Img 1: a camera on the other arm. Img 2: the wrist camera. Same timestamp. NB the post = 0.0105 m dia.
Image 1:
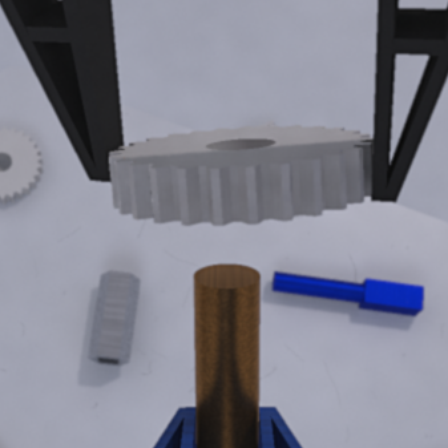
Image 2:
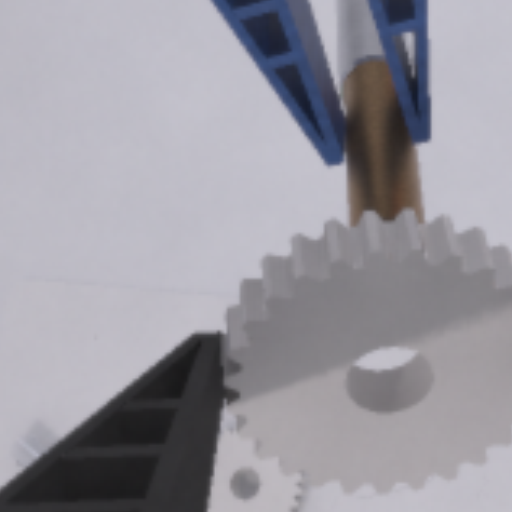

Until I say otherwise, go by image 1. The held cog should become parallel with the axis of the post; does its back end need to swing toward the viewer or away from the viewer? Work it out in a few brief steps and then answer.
Leading end at (243, 193)
10 mm back along its center line: (239, 130)
If it were straight, that would be at (243, 131)
The difference has a component of 1.0 px away from the viewer
At about 1.37 px/mm, that's 1.0 / 1.37 = 0.7 mm
Its back end leans asin(0.7 / 10) = 4° that way, so its leading end points toward the viewer
Final answer: Toward

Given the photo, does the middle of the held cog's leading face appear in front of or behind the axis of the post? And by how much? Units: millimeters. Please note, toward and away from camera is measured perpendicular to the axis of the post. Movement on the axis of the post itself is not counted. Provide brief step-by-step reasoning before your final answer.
Image 1: leading end at (243, 193), post at (226, 275)
Image 2: leading end at (382, 338), post at (388, 250)
Let g be the gap along the axis, d the offset away from image 1's camera, and s the offset to the right in image 1
s ≈ 2.6 mm
In image 1 it looks 12.9 mm out along the axis: 0.93 g + 0.37 d = 12.9
In image 2 it looks 11.2 mm out along the axis: 0.57 g + 0.81 d + 0.16 s = 11.2
Solving: g = 11.9 mm, d = 4.9 mm
Final answer: Behind, 4.9 mm

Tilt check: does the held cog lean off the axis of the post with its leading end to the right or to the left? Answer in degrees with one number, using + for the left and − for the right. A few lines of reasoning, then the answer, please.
Leading end at (243, 193)
10 mm back along its center line: (239, 130)
If it were straight, that would be at (243, 131)
The difference has a component of 4.0 px to the left
At about 6.47 px/mm, that's 4.0 / 6.47 = 0.6 mm
Its back end leans asin(0.6 / 10) = 3° that way, so its leading end points to the right
Final answer: -3
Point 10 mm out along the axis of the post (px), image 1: (226, 214)
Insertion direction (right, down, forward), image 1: [0.00, 0.96, 0.29]
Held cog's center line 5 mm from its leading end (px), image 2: (386, 364)
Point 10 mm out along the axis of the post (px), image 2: (392, 295)
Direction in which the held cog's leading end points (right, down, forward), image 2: [-0.10, -0.60, 0.79]
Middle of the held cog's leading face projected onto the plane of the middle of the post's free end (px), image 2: (378, 283)
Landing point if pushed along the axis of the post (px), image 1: (243, 264)

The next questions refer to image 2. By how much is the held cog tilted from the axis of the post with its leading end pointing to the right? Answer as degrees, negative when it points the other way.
-4
